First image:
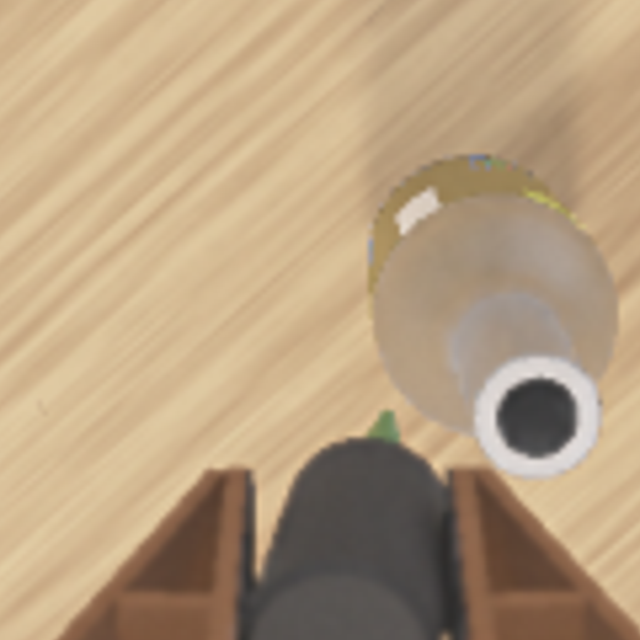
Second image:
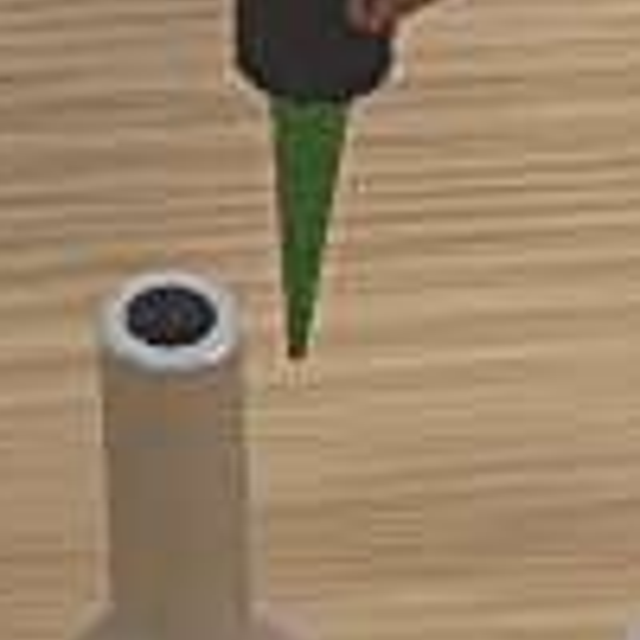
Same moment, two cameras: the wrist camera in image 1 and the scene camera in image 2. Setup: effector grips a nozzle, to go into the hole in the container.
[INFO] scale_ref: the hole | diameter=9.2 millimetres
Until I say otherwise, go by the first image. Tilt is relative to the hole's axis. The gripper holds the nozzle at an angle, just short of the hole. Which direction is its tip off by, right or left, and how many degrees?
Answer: Right, 4 degrees
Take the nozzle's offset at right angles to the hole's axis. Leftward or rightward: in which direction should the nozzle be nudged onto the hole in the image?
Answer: Rightward
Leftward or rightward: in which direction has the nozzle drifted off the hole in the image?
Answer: Leftward
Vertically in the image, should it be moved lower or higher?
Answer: Lower
